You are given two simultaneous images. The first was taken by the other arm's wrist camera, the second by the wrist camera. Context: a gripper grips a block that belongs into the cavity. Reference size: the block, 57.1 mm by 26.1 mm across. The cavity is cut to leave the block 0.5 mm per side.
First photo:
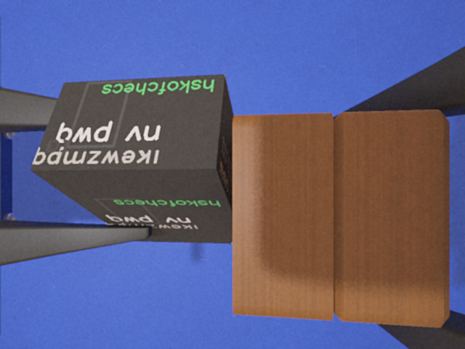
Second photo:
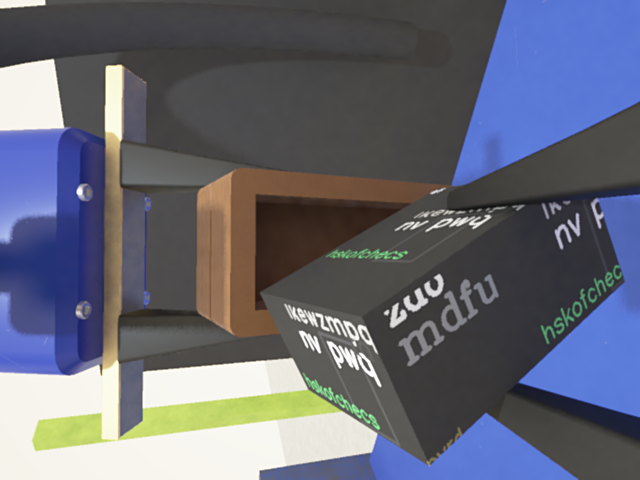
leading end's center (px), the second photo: (376, 281)
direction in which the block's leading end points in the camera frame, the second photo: [-0.45, 0.02, 0.89]
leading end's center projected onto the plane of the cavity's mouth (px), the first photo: (250, 175)
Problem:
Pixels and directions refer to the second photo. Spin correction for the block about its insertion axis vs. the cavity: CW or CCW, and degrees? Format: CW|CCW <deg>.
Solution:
CW 27.3
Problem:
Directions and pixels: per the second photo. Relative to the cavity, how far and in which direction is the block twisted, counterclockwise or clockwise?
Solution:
It's twisted 27.3° counterclockwise.
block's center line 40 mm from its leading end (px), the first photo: (112, 176)
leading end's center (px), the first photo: (236, 175)
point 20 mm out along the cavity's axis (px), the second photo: (409, 252)
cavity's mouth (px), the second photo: (361, 252)
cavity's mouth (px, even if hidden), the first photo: (250, 201)
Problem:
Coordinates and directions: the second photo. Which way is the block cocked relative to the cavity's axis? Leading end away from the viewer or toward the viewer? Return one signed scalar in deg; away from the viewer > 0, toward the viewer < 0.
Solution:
0.0
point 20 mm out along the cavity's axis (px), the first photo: (184, 200)
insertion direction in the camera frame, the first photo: [0.99, 0.00, -0.15]
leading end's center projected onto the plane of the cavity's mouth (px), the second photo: (367, 280)
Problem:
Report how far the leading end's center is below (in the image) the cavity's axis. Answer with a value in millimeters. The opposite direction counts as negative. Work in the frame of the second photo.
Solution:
+7.4
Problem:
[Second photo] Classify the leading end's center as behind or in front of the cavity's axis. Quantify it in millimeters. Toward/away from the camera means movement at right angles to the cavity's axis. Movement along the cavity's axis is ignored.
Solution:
behind, 2.4 mm
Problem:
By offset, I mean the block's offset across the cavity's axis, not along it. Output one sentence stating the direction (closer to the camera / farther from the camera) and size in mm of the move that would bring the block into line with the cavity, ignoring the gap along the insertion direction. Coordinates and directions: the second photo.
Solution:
Move it 2.4 mm closer to the camera.
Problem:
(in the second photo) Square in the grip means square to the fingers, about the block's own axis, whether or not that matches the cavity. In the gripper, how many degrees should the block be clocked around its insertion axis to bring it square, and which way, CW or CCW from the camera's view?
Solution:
27.3° CW
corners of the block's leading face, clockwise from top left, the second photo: (259, 292), (434, 189), (467, 273), (307, 389)
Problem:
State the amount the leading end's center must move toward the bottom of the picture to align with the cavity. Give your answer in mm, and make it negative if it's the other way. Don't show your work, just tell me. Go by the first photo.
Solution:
+7.6
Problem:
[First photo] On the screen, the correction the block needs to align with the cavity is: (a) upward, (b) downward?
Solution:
(b) downward
